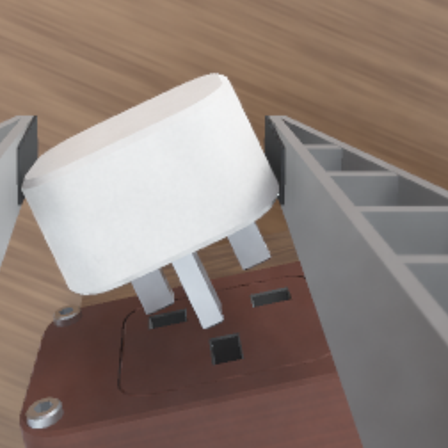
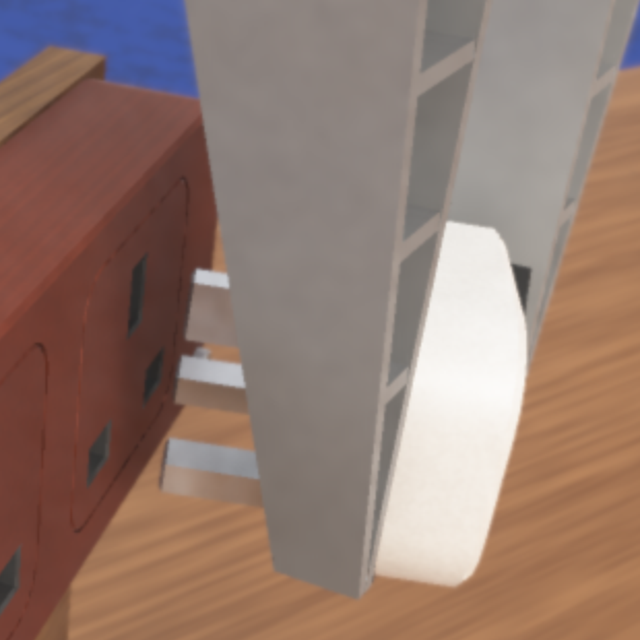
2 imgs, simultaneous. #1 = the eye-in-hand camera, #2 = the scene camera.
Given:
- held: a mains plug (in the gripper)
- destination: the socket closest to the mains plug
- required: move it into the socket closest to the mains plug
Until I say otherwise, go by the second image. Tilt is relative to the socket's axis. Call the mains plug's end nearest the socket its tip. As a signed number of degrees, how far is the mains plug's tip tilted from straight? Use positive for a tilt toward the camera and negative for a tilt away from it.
+13°
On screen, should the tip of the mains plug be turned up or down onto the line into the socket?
up
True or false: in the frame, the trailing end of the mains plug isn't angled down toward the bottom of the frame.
True
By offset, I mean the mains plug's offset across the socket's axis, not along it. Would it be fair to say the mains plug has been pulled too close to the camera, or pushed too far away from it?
pushed
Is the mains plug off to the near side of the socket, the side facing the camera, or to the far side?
far
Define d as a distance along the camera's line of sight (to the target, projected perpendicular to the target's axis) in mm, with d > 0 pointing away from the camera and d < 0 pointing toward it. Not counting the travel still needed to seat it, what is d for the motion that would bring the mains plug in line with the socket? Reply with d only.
-1
